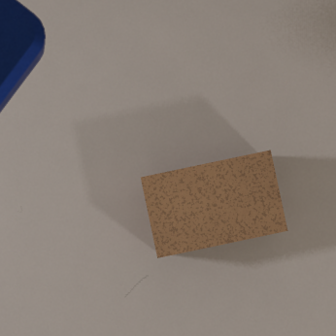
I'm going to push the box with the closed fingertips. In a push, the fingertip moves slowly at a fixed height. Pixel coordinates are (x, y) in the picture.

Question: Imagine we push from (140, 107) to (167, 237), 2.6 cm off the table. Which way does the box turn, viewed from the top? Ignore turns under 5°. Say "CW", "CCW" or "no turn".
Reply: CCW
